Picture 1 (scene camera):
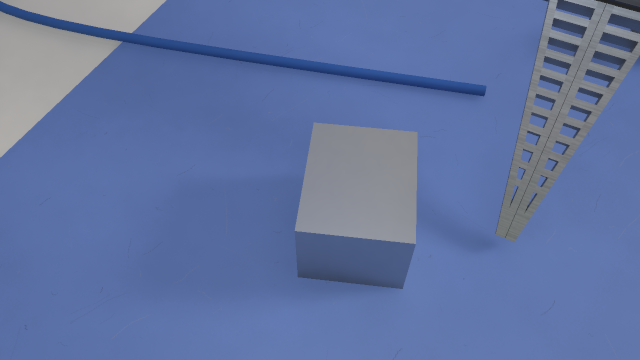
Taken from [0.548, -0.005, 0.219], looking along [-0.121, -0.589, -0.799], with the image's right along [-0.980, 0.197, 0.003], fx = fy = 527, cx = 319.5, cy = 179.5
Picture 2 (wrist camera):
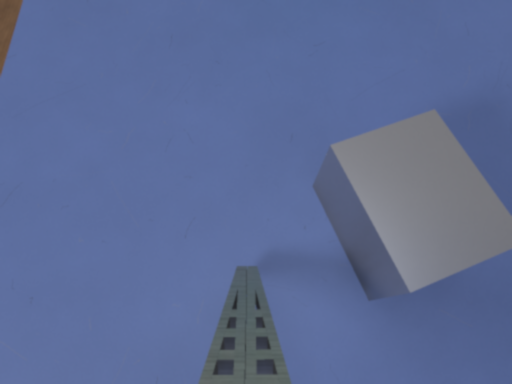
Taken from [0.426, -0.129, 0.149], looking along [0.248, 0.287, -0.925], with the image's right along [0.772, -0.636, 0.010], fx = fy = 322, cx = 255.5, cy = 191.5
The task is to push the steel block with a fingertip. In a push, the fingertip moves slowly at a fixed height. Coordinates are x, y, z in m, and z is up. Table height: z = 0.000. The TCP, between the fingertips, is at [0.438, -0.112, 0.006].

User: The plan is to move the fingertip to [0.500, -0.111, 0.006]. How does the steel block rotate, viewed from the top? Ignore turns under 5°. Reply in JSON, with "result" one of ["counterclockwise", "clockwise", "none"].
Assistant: {"result": "clockwise"}

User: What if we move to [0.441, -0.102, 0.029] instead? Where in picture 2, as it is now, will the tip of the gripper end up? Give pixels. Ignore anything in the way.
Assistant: [235, 237]

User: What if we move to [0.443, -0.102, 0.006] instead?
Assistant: [242, 247]
